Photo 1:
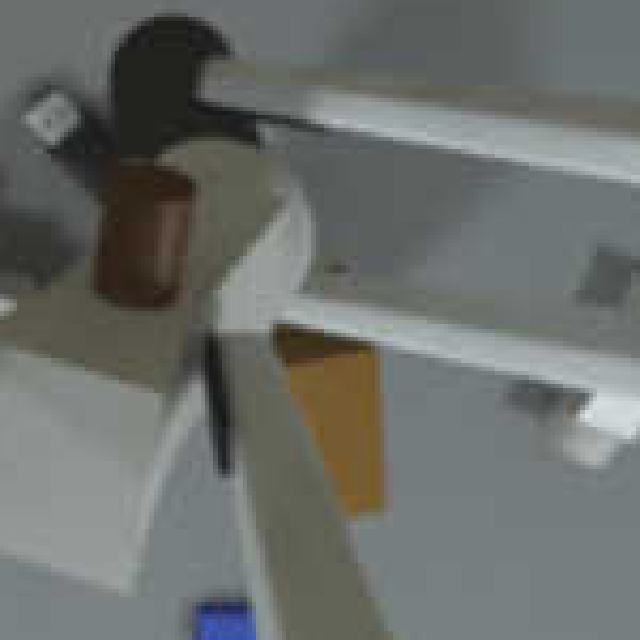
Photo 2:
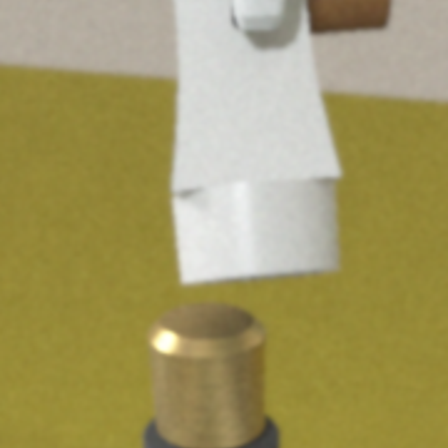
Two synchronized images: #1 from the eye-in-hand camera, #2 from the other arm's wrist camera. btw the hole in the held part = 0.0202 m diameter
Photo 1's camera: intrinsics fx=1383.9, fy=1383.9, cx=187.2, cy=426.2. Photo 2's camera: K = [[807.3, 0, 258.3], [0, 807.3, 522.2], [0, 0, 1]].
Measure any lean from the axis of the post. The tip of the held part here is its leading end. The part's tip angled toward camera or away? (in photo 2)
toward

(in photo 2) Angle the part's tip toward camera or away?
away

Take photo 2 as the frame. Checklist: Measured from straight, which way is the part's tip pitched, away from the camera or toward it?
The tip is pitched 21.3° toward the camera.

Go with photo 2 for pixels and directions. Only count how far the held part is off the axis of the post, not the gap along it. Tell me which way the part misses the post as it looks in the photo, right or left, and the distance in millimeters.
Right, 9 millimeters

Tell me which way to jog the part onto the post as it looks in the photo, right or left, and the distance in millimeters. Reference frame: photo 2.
Left, 9 millimeters

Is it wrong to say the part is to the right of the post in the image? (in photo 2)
No

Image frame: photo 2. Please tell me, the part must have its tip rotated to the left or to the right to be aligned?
To the left.

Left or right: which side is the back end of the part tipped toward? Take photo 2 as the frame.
Left

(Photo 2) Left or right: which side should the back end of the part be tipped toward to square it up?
Right

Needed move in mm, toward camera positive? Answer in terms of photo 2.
1 mm

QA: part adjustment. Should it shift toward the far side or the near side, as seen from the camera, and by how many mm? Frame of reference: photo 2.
Near side, 1 mm

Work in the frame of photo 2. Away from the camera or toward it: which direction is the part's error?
Away from the camera.
